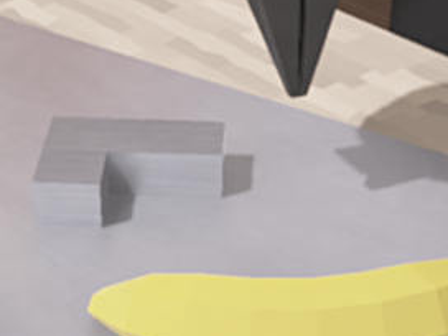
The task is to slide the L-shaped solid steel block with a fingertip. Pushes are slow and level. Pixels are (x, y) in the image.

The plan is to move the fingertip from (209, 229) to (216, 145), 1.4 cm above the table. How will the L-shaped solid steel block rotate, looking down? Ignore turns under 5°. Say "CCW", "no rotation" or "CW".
CCW
